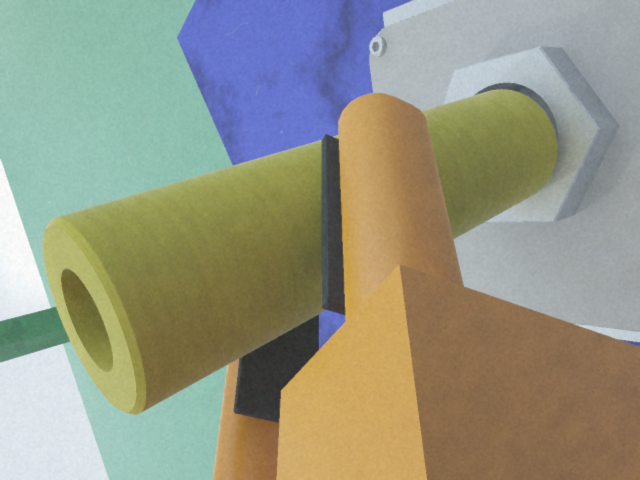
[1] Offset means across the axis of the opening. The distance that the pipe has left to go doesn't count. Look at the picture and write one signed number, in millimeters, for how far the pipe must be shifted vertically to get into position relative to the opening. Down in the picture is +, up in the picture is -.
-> -1.3 mm

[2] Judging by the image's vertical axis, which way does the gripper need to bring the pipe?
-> Up

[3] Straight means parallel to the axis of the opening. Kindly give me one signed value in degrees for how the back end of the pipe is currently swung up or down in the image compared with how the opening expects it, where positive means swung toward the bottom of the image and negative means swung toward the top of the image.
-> +8°

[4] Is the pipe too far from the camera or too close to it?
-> Too close to the camera, by 1.0 mm.
